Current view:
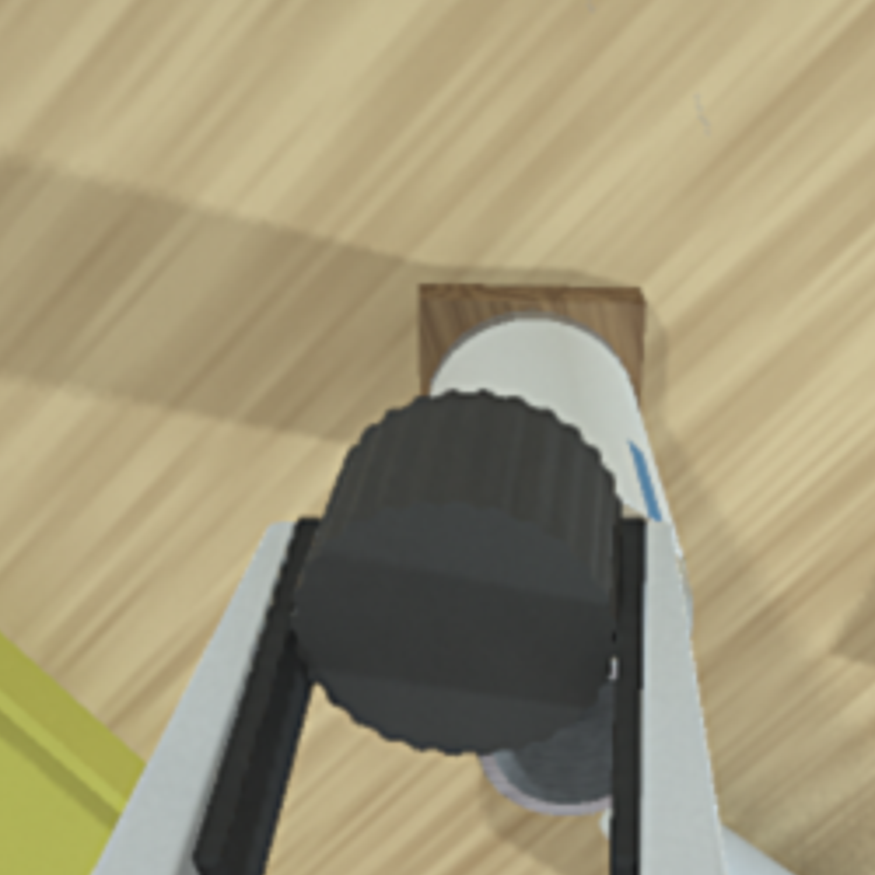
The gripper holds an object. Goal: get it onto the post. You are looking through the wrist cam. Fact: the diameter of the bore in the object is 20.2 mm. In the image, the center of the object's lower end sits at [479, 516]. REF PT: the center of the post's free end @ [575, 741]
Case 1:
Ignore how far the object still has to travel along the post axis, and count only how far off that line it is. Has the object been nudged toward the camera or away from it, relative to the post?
Toward it
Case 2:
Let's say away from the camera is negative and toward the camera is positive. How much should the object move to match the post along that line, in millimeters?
-26 mm
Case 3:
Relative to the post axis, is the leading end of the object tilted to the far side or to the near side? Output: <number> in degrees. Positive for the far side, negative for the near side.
-5
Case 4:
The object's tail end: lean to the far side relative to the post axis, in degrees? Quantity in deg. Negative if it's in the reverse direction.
5
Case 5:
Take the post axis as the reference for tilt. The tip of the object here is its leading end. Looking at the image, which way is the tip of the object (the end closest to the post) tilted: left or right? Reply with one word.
right
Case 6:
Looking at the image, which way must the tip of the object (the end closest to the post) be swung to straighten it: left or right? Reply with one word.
left
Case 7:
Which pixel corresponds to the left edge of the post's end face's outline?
[475, 752]
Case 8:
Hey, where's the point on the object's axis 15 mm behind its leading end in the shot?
[457, 628]
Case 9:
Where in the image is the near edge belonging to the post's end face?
[568, 658]
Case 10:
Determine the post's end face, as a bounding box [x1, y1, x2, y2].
[475, 658, 673, 818]
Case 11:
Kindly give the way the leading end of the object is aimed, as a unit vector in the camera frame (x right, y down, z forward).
[0.00, -0.57, 0.82]
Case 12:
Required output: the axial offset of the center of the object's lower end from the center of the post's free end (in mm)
2 mm
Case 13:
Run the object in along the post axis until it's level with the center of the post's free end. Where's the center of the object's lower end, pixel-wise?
[479, 504]
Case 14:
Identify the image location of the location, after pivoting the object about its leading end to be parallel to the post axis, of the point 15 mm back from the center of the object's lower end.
[483, 612]
